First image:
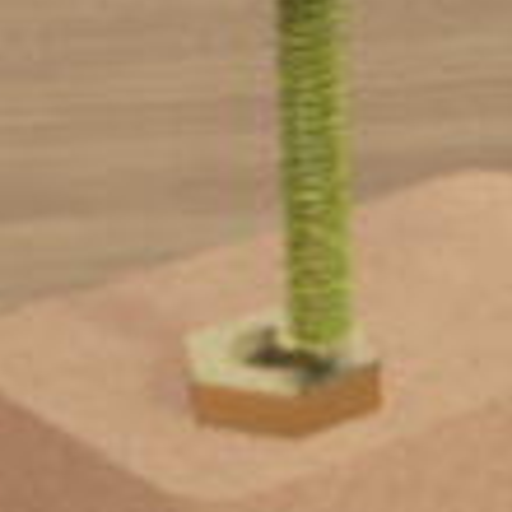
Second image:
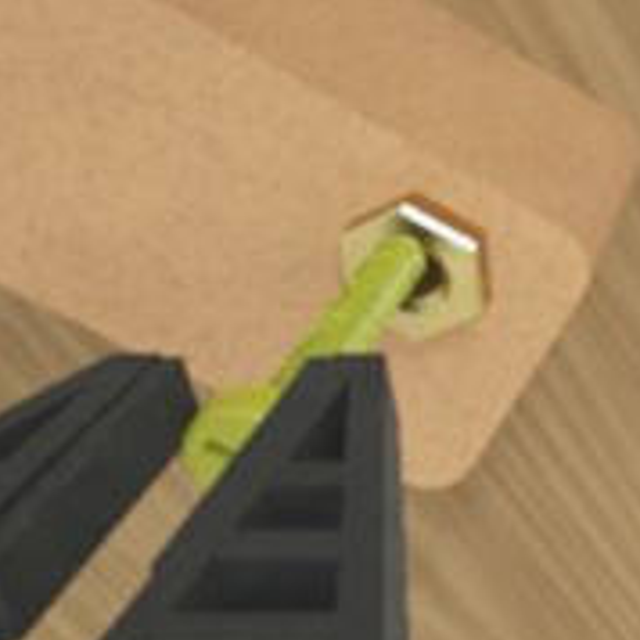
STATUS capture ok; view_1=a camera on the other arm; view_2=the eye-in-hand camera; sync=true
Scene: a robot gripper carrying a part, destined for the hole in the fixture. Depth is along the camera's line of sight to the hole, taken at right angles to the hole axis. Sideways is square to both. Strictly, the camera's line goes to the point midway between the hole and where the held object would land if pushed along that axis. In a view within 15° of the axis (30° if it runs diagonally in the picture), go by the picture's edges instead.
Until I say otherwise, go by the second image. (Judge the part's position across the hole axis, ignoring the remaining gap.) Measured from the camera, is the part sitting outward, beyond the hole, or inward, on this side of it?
Inward
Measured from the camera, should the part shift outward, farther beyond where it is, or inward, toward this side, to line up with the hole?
Outward
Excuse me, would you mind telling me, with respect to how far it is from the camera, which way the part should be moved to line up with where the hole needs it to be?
Farther from the camera
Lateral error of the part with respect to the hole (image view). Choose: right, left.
Left
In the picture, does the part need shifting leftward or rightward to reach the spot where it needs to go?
It needs shifting rightward.
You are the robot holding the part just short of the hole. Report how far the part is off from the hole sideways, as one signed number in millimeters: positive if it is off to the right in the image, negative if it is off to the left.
-2.3 mm
